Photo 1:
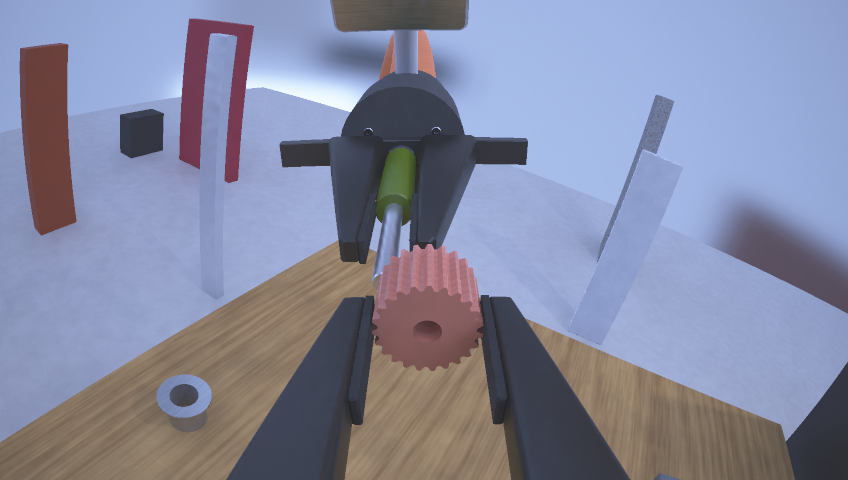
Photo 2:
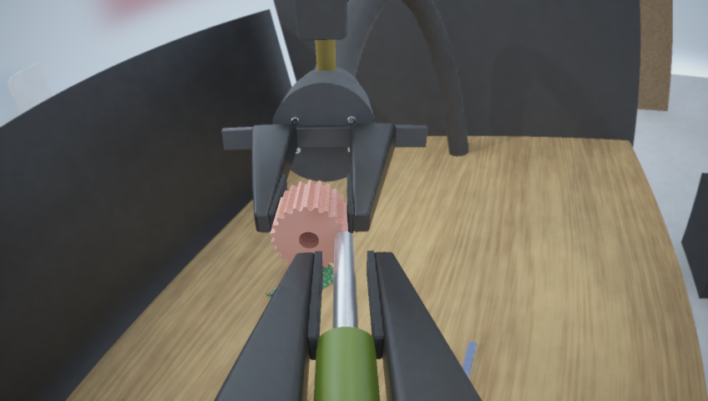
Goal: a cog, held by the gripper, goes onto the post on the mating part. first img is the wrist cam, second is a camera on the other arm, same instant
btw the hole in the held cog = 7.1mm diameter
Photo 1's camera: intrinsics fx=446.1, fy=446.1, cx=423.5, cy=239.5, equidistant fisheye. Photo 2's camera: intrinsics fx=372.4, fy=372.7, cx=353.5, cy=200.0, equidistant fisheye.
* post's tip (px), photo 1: (383, 283)
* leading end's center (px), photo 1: (427, 286)
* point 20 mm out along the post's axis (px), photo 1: (377, 330)
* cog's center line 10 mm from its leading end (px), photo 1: (427, 308)
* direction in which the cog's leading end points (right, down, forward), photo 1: [0.01, -0.48, 0.88]
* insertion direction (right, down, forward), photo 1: [0.00, -0.49, 0.87]
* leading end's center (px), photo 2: (308, 240)
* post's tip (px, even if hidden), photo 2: (344, 238)
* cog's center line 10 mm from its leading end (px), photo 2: (311, 224)
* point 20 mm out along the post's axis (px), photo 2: (344, 209)
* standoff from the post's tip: 0.04 cm
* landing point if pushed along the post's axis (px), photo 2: (308, 241)
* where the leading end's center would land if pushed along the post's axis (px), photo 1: (427, 285)
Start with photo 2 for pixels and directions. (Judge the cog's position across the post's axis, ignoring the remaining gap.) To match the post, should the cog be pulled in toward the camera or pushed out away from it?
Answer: Pulled in
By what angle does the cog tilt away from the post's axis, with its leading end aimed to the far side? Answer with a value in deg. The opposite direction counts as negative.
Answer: 1
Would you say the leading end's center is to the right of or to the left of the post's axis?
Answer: left
